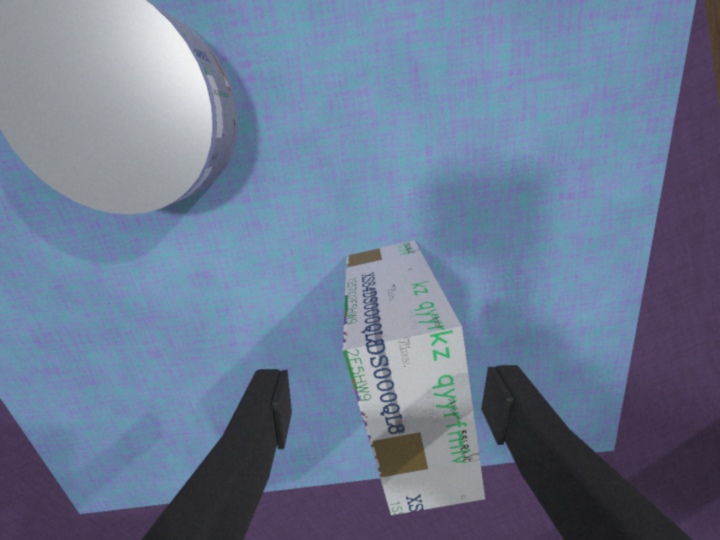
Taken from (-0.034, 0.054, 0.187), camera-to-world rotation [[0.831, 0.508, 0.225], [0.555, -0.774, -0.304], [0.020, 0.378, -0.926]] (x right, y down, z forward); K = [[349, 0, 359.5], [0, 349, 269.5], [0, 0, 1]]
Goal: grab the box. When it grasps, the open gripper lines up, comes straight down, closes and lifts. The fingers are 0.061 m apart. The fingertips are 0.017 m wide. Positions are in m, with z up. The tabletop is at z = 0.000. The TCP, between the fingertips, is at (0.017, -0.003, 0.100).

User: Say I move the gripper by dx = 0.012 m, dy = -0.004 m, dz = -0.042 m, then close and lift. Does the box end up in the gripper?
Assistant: Yes

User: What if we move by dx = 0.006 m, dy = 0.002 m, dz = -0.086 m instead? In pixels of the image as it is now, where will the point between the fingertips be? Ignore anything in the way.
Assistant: (384, 282)

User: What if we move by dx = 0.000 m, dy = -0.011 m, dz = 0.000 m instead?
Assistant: (368, 411)

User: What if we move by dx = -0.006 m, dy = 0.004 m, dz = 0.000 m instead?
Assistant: (380, 371)

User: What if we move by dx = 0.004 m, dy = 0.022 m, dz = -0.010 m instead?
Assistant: (433, 327)
